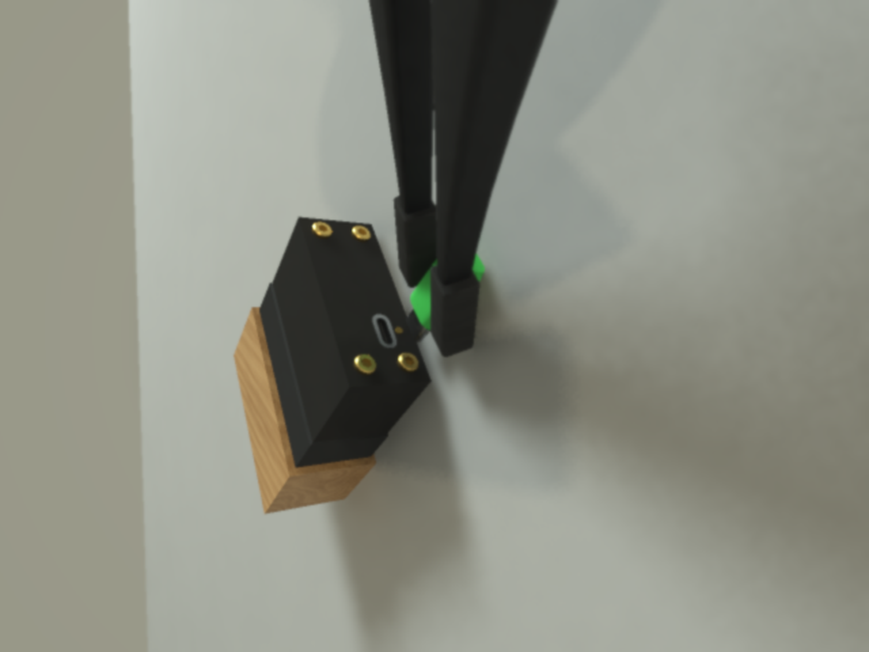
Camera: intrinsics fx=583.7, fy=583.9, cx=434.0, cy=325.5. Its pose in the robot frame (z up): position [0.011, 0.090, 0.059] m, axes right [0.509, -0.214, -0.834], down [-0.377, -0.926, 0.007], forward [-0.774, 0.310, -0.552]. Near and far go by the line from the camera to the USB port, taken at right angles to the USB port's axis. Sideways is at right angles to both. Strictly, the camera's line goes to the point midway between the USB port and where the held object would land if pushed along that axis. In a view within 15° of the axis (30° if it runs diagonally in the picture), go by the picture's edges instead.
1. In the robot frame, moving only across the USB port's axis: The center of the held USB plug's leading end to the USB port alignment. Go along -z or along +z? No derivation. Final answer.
+z
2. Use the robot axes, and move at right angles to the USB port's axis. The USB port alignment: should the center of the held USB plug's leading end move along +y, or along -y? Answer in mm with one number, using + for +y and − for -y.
3.9
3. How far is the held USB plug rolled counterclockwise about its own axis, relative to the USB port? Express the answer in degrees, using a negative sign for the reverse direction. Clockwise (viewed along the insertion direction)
2
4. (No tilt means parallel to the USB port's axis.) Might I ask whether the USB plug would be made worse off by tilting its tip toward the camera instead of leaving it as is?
Yes
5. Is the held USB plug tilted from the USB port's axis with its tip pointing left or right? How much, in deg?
2° left
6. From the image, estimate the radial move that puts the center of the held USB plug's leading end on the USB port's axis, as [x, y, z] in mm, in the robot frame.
[-1.0, 3.9, 4.7]
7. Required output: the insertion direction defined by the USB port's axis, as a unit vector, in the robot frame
[-0.97, -0.24, 0.00]
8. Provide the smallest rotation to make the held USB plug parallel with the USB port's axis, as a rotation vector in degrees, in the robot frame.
[1, -5, -3]
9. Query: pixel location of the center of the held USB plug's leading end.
[413, 330]
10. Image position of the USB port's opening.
[384, 331]
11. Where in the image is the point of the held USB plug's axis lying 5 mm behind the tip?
[422, 318]
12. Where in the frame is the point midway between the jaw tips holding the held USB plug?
[434, 304]
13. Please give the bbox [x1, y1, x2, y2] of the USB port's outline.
[376, 317, 392, 344]
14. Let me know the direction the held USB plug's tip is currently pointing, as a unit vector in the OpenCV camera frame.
[-0.50, 0.63, 0.59]
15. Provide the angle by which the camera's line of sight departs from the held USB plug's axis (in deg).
52
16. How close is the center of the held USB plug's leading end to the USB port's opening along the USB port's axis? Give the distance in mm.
5.8 mm
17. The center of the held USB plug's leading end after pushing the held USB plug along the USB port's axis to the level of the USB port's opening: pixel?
[404, 343]
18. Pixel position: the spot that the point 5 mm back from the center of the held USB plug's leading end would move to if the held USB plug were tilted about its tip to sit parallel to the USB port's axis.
[421, 318]
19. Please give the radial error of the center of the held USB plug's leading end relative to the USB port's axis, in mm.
6.2
